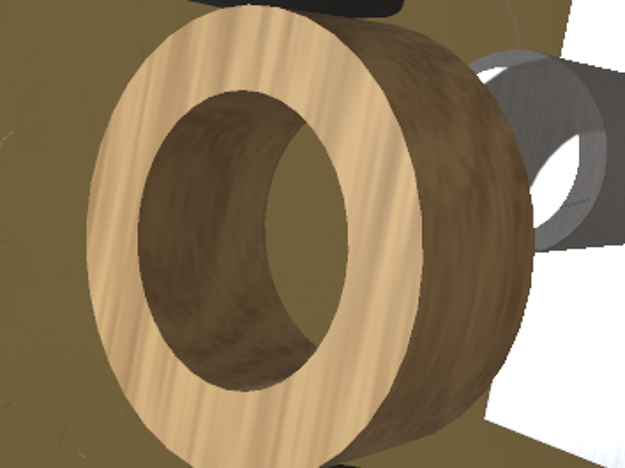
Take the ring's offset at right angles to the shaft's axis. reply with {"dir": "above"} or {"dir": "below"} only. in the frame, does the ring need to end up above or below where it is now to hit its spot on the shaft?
{"dir": "above"}

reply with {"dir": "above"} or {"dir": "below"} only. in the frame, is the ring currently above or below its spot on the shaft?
{"dir": "below"}

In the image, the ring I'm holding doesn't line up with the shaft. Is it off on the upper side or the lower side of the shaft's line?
lower

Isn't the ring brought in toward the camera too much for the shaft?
No

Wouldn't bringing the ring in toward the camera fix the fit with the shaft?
Yes

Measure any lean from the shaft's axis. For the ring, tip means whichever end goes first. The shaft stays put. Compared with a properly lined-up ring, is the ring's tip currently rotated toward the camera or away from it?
The tip is rotated 6° toward the camera.

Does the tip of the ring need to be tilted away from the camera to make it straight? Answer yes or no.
yes

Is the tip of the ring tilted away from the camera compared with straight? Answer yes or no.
no
